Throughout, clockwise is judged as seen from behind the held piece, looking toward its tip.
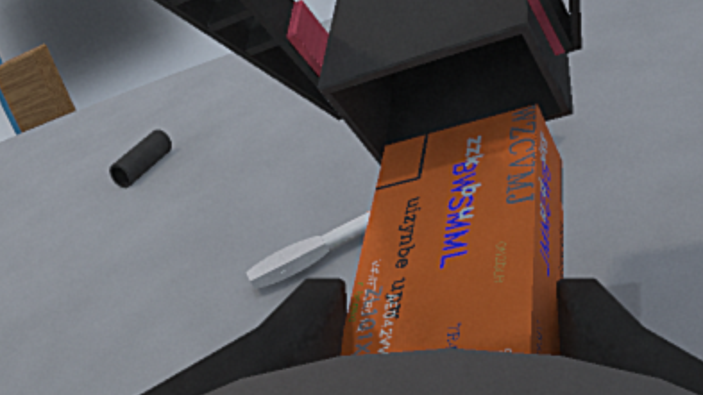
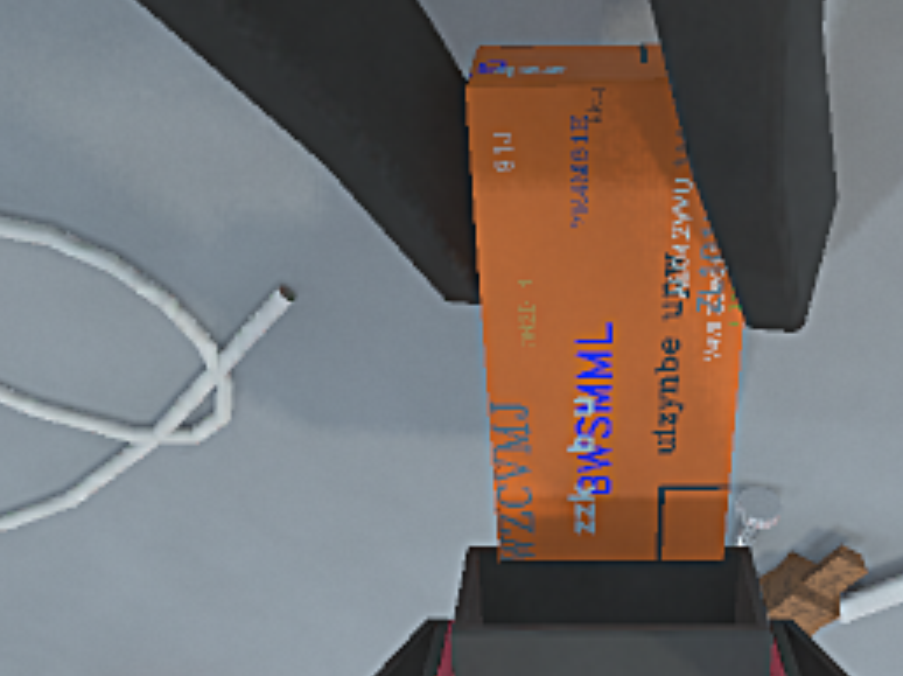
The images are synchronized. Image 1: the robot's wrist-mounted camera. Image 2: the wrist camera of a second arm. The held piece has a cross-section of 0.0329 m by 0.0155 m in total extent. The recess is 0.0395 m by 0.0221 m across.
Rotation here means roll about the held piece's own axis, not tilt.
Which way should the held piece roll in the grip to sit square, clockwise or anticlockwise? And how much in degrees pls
24° clockwise
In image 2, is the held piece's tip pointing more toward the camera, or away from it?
away
